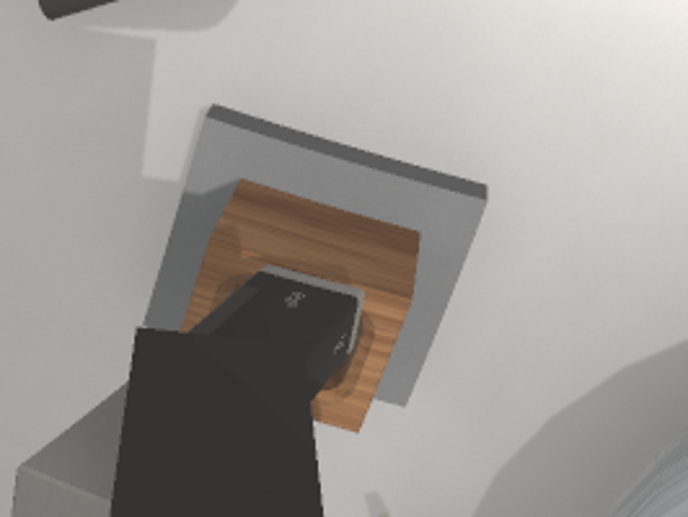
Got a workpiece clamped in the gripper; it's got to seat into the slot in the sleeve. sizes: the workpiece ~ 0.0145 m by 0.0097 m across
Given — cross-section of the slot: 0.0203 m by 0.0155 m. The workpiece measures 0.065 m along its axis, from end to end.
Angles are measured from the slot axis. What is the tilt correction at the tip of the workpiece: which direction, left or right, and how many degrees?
Left, 12°

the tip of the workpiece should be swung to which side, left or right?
left

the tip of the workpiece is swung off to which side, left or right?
right

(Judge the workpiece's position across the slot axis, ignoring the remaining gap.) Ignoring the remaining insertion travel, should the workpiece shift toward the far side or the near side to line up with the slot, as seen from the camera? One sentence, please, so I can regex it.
It should shift toward the far side.

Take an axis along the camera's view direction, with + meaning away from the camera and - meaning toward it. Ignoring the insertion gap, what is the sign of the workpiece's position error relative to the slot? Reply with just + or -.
-

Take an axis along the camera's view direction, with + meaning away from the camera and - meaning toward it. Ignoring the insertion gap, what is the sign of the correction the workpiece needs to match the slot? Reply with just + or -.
+

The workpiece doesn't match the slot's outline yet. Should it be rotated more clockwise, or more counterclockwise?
It should be rotated more clockwise.

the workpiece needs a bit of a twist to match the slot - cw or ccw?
cw

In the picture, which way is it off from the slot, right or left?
right

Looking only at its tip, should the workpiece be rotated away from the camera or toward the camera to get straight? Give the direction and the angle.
Toward the camera, 5°

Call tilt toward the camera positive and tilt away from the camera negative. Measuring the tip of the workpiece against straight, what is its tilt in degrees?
-5°

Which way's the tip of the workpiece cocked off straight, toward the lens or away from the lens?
Away
